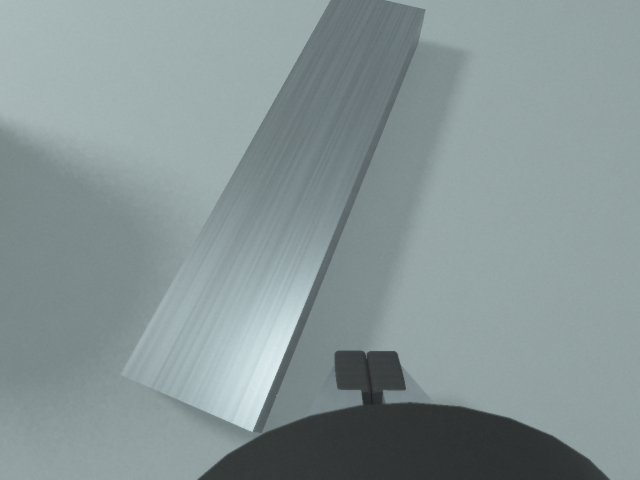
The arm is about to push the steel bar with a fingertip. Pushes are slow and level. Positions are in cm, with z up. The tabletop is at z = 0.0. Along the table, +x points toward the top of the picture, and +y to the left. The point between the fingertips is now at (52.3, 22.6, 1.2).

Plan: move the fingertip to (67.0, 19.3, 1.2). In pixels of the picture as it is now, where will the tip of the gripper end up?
(428, 14)

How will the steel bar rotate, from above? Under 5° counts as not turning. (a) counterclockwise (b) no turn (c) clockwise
b
